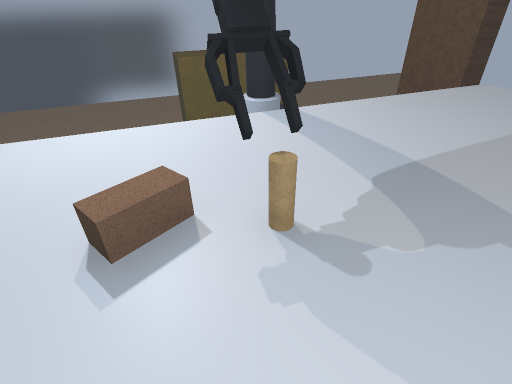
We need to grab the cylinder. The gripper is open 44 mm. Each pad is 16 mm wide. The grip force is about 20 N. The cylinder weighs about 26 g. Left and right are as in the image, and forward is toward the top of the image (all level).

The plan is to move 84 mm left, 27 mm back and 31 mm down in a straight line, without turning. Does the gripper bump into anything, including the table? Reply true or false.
false
